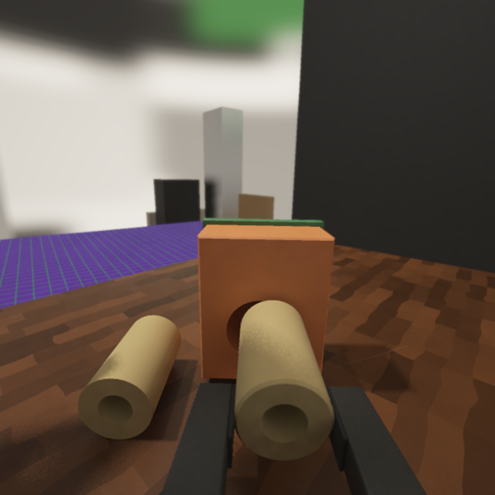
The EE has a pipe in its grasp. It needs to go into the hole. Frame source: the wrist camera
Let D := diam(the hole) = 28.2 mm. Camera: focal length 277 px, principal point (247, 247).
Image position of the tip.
(272, 329)

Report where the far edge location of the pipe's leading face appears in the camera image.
(274, 356)

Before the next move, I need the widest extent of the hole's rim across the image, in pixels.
66

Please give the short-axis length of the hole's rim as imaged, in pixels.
58

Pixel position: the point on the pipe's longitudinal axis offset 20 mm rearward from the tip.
(276, 360)

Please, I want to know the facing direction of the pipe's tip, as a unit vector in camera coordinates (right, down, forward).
[0.02, -0.26, 0.97]

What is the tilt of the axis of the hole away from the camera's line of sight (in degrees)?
31

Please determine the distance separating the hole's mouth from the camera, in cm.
12.4 cm

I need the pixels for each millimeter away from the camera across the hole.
2.1

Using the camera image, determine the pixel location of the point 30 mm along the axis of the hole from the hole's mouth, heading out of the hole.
(261, 381)

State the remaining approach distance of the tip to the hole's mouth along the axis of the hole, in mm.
2.7 mm

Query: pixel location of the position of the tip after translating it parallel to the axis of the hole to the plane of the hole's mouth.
(271, 325)

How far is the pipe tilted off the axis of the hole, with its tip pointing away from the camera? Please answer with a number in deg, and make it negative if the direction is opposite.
0

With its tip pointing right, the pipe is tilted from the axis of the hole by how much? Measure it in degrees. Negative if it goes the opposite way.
0

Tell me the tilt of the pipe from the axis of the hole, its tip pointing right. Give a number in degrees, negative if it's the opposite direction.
0

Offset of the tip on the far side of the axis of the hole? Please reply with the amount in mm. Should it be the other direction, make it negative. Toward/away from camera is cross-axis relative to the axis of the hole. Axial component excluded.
-2.0

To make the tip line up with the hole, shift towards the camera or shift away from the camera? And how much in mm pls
2.0 mm away
